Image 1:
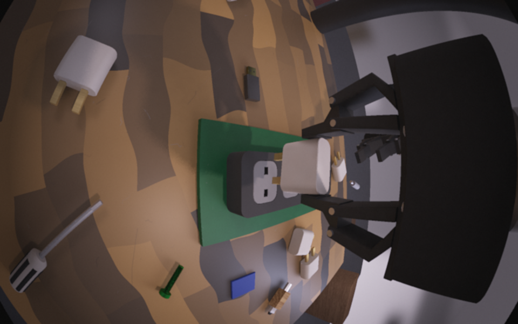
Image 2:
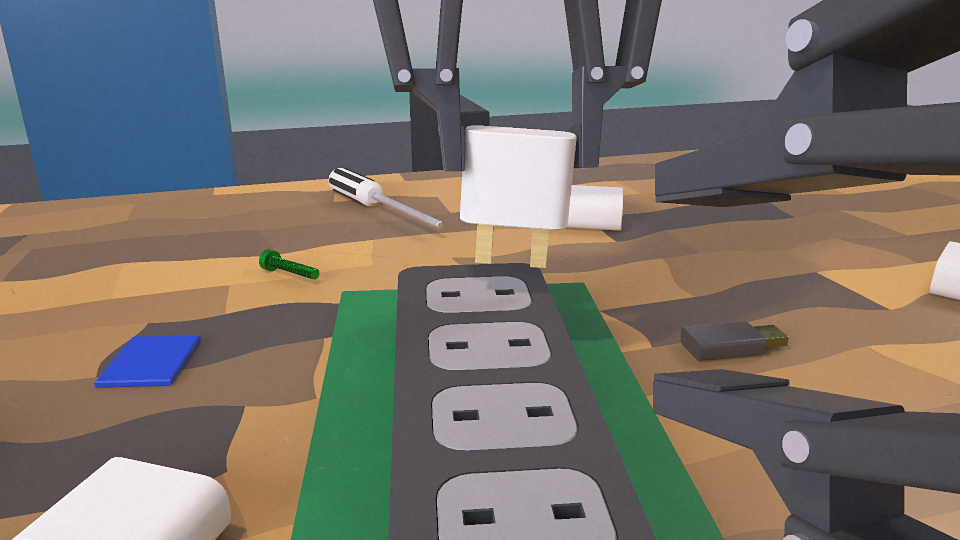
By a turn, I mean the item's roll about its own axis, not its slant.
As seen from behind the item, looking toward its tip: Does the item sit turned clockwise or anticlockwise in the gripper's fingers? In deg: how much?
10 degrees clockwise

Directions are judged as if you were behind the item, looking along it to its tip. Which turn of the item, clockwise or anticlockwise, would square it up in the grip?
anticlockwise
